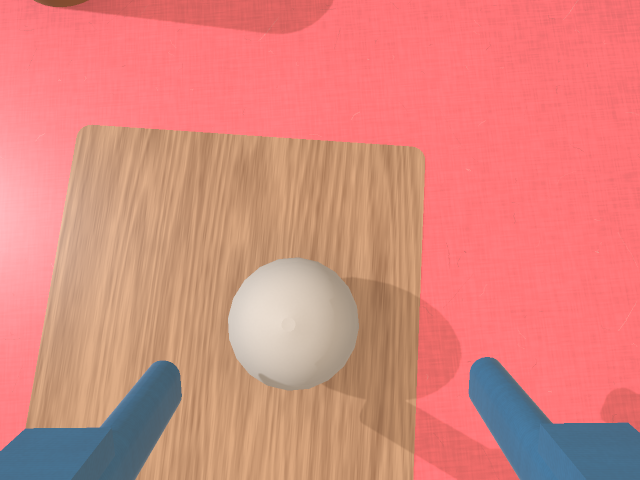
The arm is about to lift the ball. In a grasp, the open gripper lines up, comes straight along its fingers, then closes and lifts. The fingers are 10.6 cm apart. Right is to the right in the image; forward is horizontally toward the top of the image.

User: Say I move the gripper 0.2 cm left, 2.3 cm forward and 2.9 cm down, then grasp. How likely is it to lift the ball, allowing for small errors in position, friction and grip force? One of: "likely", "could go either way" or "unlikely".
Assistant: could go either way
